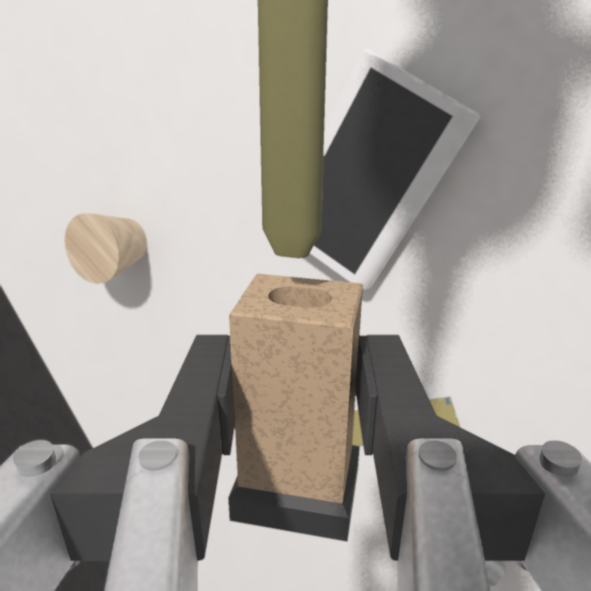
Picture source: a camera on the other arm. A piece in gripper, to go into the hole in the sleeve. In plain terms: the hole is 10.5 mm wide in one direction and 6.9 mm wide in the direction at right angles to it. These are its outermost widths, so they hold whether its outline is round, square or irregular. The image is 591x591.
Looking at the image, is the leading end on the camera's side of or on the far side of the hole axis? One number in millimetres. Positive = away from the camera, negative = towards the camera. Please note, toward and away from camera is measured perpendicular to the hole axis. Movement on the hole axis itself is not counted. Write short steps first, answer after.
Leading end at [291, 253], hole at [299, 296]
Gap along the axis ≈ 7.5 mm
Pushed straight in, it lands at [291, 295]
Its miss has a component of 0.6 px away from the camera
Scale that way ≈ 2.74 px/mm
Offset = 0.6 / 2.74 = 0.2 mm
Answer: 0.2

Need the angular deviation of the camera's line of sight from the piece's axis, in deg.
68

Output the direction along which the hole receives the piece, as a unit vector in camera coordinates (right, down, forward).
[-0.01, 0.90, 0.44]

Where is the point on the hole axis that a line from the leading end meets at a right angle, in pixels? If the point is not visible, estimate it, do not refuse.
[300, 254]
